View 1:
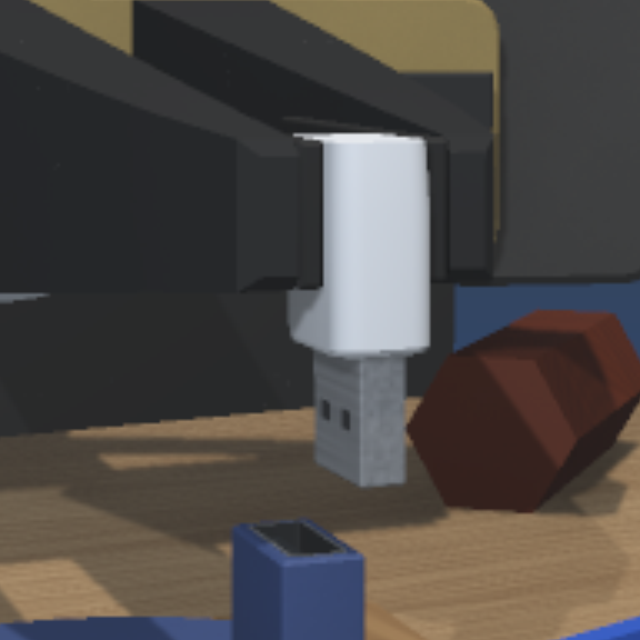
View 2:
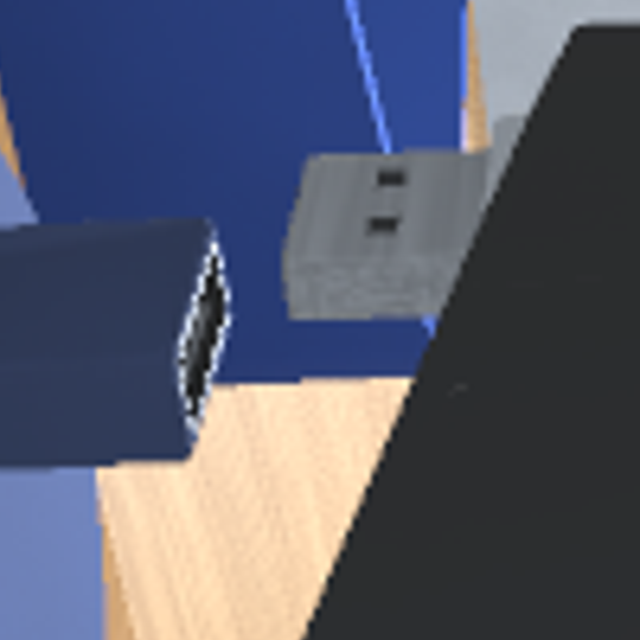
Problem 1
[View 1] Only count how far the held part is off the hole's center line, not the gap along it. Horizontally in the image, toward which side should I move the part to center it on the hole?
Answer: The left.
